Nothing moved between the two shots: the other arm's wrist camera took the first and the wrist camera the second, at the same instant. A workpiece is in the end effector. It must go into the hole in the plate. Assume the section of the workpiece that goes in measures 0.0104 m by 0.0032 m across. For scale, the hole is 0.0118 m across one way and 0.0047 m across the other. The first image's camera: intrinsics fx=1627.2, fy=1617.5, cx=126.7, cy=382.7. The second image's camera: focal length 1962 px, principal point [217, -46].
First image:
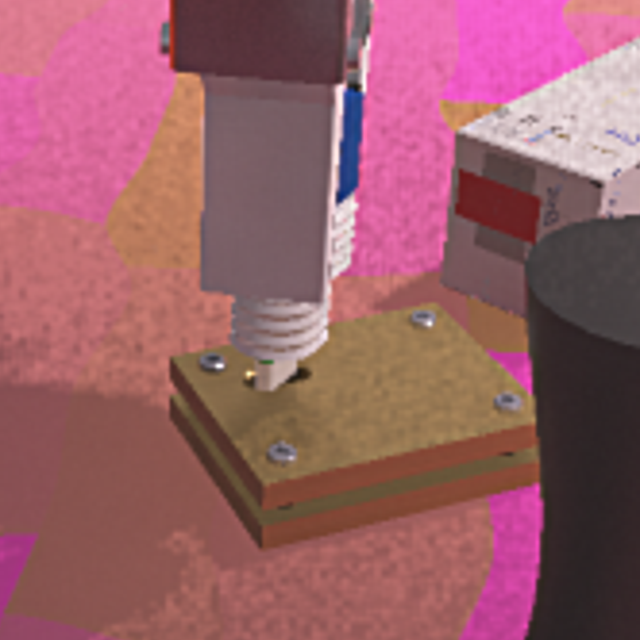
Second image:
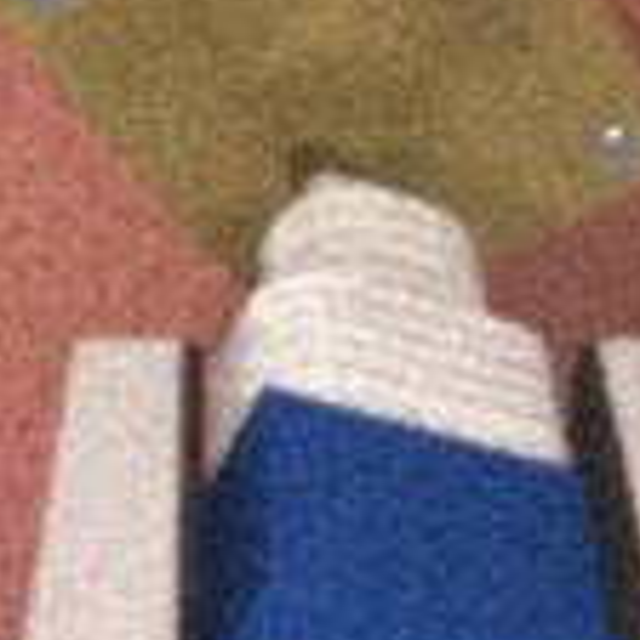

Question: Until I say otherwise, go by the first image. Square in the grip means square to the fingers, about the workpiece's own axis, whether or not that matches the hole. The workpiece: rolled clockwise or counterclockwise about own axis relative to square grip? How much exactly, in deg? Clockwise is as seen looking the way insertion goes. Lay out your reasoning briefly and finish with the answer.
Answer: Across its tip, its midline runs from [268, 375] to [284, 381]
Square in the fingers, that would run from [266, 377] to [285, 379]
So it's rolled about 21° clockwise
Answer: 21 degrees clockwise

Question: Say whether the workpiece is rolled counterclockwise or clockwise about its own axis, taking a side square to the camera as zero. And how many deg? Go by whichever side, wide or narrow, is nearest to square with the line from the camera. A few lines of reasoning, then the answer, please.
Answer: Across its tip, its midline runs from [268, 375] to [284, 381]
Square to the camera, that would run from [266, 377] to [285, 378]
So it's rolled about 28° clockwise
Answer: 28 degrees clockwise

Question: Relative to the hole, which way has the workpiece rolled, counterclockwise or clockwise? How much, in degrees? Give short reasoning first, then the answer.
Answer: Across its tip, its midline runs from [268, 375] to [284, 381]
Matched to the hole, that would run from [272, 374] to [279, 382]
So it's rolled about 36° counterclockwise
Answer: 36 degrees counterclockwise

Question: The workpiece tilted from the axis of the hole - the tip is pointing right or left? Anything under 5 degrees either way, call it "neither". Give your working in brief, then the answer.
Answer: Tip at [276, 378]
10 mm back along its center line: [279, 325]
If it were straight, that would be at [278, 327]
The difference has a component of 1.0 px right
At about 6.16 px/mm, that's 1.0 / 6.16 = 0.2 mm
Its back end leans asin(0.2 / 10) = 1° that way, so its tip points left
Answer: neither

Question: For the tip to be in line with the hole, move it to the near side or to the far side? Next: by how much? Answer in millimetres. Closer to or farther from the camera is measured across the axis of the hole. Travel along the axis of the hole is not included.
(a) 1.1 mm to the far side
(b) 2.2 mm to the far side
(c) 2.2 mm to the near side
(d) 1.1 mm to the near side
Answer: b

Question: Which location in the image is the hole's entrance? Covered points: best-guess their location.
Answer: [277, 376]

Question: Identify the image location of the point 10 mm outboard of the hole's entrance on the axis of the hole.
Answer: [279, 325]

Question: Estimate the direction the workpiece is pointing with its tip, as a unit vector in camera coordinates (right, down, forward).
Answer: [-0.01, 0.86, 0.51]

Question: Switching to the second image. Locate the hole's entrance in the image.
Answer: [335, 192]

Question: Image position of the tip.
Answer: [363, 198]

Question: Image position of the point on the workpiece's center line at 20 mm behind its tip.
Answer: [380, 371]

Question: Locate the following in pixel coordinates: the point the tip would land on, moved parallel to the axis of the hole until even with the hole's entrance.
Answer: [361, 190]

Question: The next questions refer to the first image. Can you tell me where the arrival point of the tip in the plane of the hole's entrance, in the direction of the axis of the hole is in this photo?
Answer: [275, 383]

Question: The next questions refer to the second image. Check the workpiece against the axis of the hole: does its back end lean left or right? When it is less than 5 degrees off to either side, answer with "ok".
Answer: ok

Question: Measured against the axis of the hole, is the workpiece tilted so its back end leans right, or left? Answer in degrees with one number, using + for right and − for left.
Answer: -3

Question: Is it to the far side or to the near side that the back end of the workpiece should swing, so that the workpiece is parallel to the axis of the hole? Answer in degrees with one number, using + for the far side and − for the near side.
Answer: 1

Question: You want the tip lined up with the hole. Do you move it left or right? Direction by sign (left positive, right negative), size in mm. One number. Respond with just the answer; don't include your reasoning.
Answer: 2.2

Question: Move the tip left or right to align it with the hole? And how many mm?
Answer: 2.2 mm left
